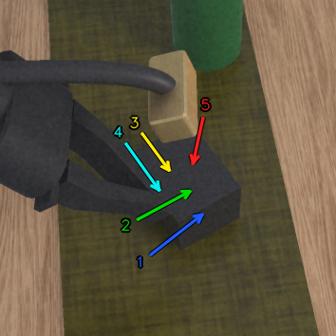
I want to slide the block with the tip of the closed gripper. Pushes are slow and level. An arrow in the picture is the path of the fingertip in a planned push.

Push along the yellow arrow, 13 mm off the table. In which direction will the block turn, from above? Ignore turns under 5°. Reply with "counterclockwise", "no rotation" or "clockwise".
no rotation
